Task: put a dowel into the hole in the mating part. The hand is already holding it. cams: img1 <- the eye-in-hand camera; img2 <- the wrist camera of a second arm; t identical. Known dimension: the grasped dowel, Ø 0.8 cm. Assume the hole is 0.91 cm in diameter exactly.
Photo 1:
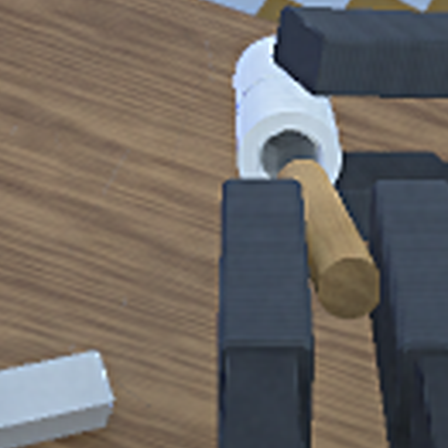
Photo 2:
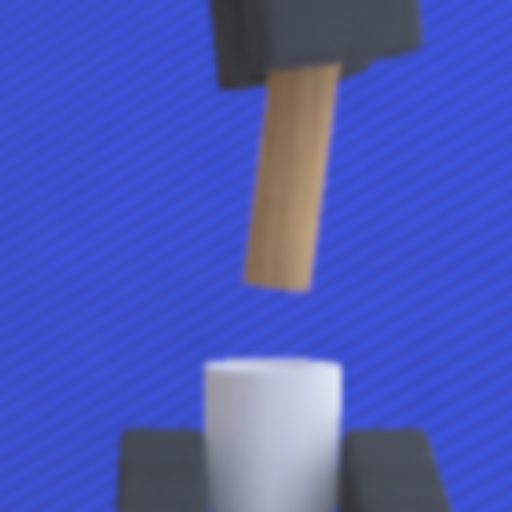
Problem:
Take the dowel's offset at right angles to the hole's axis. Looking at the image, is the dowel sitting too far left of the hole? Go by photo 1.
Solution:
No
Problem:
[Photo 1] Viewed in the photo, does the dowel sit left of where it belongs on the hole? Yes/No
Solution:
No
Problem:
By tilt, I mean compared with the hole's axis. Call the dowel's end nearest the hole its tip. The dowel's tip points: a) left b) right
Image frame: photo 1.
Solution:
a
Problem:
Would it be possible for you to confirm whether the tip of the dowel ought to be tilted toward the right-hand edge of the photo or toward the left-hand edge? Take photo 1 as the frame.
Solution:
It ought to be tilted toward the right-hand edge.
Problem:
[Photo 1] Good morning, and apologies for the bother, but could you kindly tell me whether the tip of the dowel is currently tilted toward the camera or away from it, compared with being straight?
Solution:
Away
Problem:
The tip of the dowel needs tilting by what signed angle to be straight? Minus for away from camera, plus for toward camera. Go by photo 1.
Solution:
+5°
